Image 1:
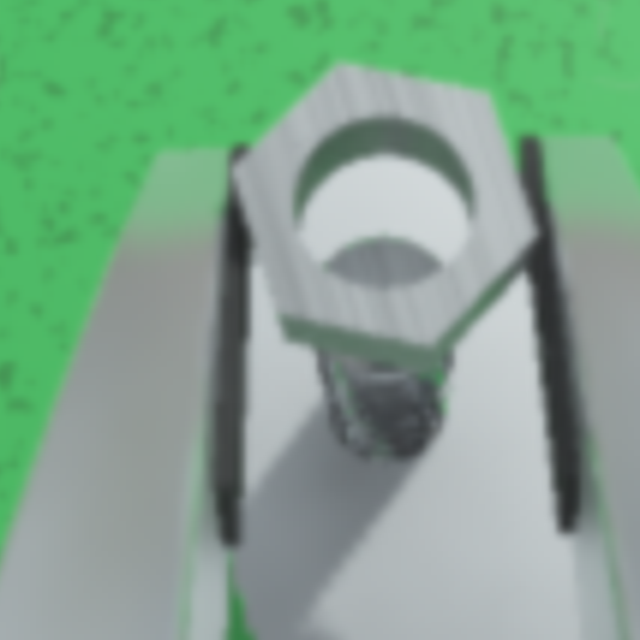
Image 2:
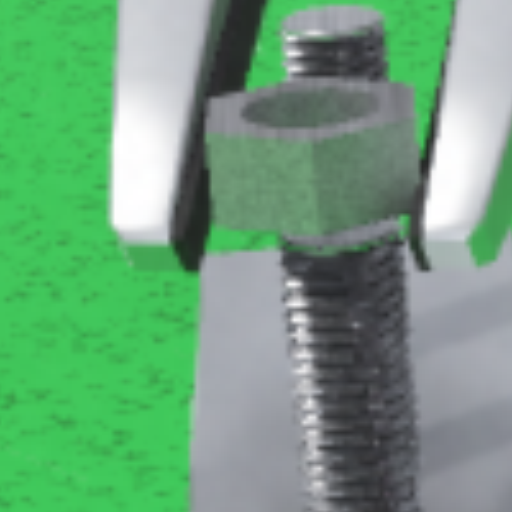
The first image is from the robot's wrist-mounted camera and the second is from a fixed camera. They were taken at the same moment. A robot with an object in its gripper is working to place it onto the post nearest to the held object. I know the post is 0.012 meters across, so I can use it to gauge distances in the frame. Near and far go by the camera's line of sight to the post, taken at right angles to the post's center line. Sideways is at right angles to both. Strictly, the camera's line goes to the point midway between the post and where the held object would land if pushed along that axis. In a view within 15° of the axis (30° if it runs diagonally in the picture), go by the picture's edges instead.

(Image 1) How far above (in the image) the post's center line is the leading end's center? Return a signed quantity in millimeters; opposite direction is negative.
4.2
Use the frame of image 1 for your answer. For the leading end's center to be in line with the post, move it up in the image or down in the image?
Down
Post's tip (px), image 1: [382, 305]
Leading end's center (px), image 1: [385, 238]
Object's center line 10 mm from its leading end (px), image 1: [384, 202]
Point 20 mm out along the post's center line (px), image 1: [379, 238]
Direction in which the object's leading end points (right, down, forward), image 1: [0.01, 0.29, 0.96]
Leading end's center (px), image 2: [319, 202]
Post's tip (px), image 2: [338, 227]
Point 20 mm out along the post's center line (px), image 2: [323, 44]
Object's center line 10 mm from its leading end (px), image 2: [311, 109]
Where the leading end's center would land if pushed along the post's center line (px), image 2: [323, 241]
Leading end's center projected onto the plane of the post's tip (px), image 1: [386, 252]
